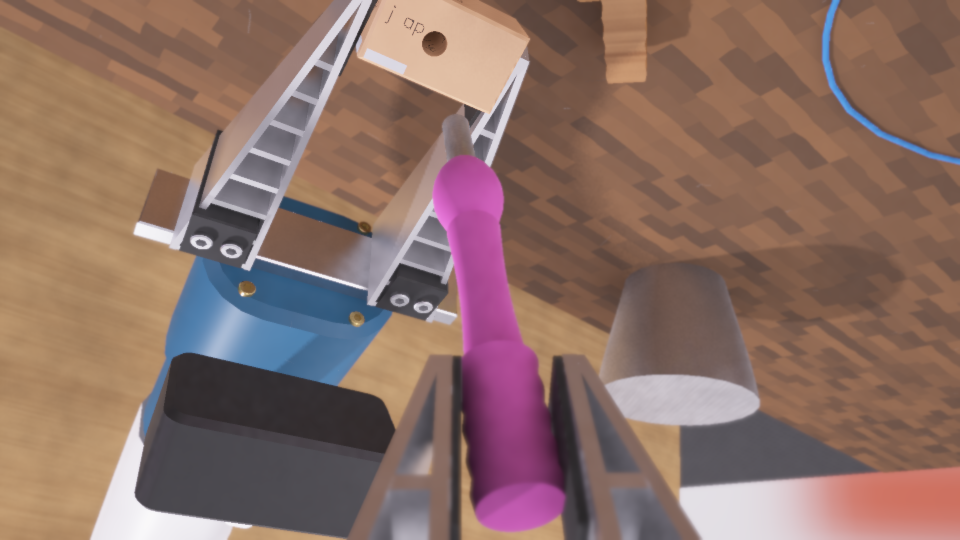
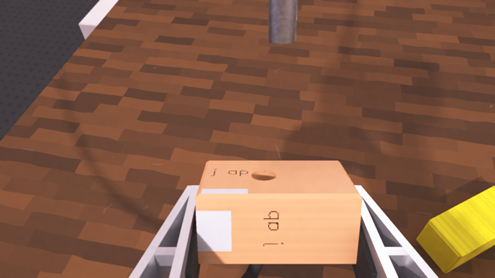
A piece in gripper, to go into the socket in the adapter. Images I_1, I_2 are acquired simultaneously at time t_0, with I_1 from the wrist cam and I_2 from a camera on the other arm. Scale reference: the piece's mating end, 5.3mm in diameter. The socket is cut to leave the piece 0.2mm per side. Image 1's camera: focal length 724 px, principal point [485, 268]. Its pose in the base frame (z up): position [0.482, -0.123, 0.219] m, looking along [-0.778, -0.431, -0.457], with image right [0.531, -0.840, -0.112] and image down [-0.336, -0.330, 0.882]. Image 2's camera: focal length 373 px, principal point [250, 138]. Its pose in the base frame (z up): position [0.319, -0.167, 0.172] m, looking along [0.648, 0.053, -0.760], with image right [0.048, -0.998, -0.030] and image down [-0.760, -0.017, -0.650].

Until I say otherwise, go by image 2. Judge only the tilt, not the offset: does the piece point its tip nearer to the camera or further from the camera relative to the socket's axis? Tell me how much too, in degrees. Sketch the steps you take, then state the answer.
If it were straight, the piece would be seen about 87° from end-on
It's seen about 80° from end-on
Its back end leans 87 - 80 = 7° nearer to the camera, so its tip points further from the camera
So: Further, 7 degrees
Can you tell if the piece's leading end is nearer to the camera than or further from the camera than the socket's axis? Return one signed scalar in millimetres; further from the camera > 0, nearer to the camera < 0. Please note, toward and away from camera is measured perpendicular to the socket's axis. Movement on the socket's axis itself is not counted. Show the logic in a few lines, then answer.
Image 2: tip at [281, 41], socket at [263, 175]
Image 1: tip at [455, 125], socket at [434, 44]
Let g be the gap along the axis, d the offset away from image 2's camera, and s the offset to the right in image 2
s ≈ 3.2 mm
In image 2 it looks 25.2 mm out along the axis: 0.92 g + 0.4 d - 0.01 s = 25.2
In image 1 it looks -2.0 mm across the axis (right is positive): 0.77 d + 0.64 s = -2.0
Solving: g = 29.7 mm, d = -5.3 mm
So: -5.3
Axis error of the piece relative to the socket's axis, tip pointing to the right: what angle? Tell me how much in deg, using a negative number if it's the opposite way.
0
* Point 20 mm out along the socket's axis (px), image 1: [447, 76]
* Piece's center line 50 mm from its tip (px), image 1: [486, 305]
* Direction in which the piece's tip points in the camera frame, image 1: [-0.12, -0.66, 0.74]
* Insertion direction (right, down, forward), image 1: [-0.18, -0.57, 0.80]
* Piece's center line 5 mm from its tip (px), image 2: [282, 14]
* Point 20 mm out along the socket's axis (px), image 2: [264, 88]
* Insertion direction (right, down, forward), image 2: [0.00, 0.95, 0.30]
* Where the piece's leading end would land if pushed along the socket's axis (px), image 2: [278, 185]
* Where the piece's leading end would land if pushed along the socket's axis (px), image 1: [435, 71]
